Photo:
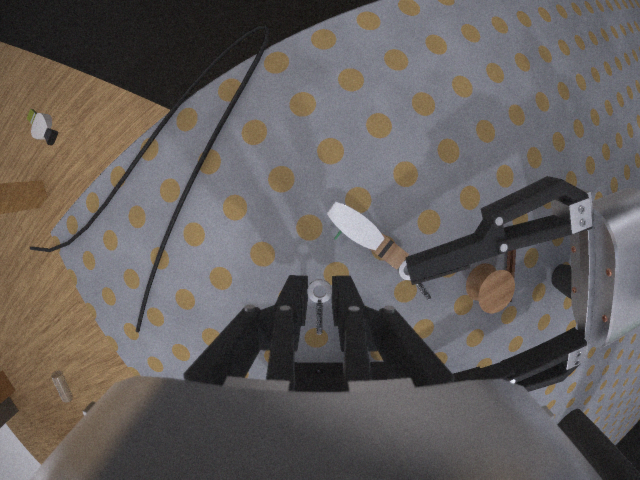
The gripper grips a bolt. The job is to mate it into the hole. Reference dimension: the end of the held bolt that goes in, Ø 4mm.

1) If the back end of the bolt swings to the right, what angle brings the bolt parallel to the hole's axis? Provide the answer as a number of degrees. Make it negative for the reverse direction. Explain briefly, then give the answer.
Tip at (319, 333)
30 mm back along its center line: (319, 289)
If it were straight, that would be at (319, 289)
The difference has a component of 0.0 px to the left
At about 1.69 px/mm, that's 0.0 / 1.69 = 0.0 mm
Its back end leans asin(0.0 / 30) = 0° that way
Answer: 0
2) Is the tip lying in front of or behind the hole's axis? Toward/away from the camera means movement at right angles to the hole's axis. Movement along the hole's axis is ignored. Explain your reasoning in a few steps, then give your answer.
Tip at (319, 333), hole at (319, 372)
Gap along the axis ≈ 27.8 mm
Pushed straight in, it lands at (319, 368)
Its miss has a component of 4.1 px away from the viewer
Scale that way ≈ 0.88 px/mm
Offset = 4.1 / 0.88 = 4.7 mm
Answer: Behind
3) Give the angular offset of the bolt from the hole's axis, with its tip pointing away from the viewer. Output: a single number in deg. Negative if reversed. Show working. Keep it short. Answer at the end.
If it were straight, the bolt would be seen about 60° from end-on
It's seen about 60° from end-on
Its back end leans 60 - 60 = 0°
Answer: 0
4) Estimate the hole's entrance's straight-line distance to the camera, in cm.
19.4 cm
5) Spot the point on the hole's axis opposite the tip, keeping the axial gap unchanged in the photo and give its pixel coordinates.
(319, 336)
